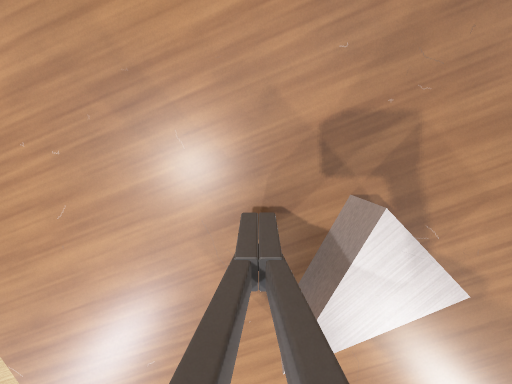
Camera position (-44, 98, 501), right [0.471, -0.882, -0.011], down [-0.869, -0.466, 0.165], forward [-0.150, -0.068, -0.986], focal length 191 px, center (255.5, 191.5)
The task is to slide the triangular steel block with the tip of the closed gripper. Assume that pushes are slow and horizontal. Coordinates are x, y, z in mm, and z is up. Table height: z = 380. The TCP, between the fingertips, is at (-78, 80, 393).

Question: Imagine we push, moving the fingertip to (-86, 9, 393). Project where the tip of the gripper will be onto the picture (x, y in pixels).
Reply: (353, 289)

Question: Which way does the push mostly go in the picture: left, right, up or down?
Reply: right

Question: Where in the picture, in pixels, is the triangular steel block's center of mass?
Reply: (358, 276)

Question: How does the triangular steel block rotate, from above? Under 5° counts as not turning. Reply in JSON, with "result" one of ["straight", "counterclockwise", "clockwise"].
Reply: {"result": "counterclockwise"}

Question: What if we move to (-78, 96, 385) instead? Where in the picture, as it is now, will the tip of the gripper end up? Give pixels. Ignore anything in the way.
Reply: (235, 210)

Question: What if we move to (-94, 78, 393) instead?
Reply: (248, 250)

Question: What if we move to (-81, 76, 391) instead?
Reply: (261, 232)

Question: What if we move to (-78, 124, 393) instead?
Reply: (190, 191)
